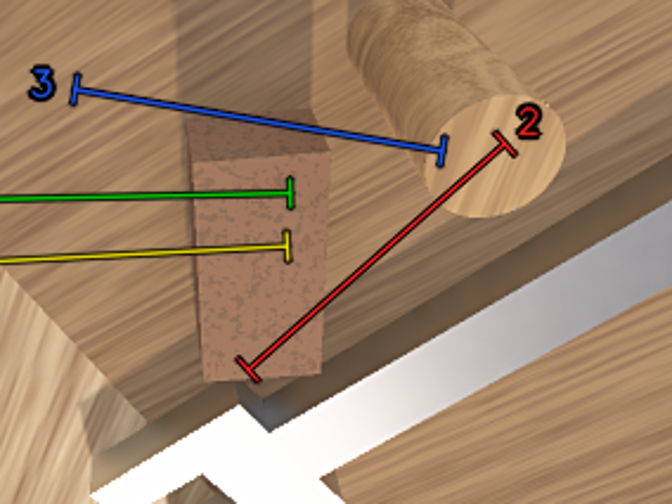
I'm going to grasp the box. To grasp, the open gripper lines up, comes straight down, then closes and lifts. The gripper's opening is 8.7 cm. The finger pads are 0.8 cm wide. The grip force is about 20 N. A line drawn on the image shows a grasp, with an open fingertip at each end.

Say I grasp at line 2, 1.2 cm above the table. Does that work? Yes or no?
No
